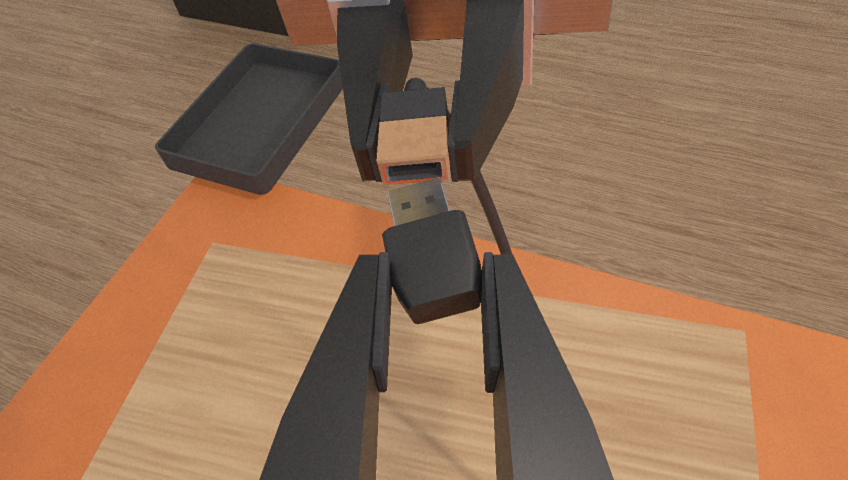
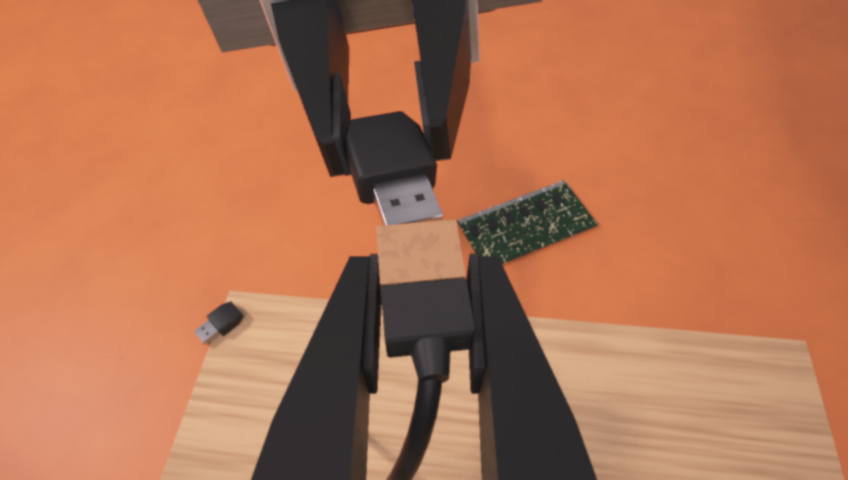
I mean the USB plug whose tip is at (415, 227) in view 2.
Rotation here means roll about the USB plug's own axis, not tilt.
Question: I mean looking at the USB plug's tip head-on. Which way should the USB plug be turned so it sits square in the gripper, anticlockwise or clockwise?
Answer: anticlockwise
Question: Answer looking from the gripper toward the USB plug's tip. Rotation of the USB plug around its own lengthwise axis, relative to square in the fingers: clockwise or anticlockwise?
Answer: anticlockwise
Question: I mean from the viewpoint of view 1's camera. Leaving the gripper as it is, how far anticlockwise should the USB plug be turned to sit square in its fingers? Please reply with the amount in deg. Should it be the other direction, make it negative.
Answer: -10
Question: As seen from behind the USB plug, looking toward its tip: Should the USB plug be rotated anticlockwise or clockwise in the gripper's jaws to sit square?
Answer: clockwise
